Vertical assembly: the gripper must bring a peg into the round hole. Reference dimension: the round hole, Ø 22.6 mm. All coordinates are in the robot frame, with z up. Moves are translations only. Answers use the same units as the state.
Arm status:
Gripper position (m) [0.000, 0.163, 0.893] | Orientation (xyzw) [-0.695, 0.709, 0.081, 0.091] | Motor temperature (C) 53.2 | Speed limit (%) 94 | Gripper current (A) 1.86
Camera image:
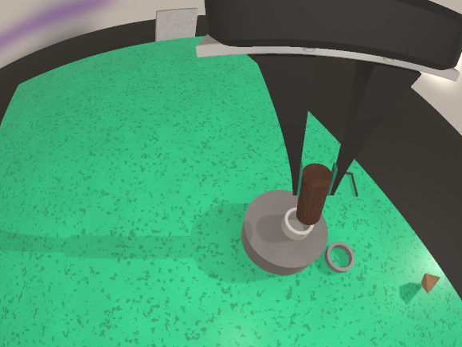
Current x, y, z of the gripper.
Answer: [0.000, 0.163, 0.893]
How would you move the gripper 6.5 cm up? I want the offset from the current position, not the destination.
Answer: [0.000, 0.000, 0.065]
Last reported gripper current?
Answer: 1.86 A
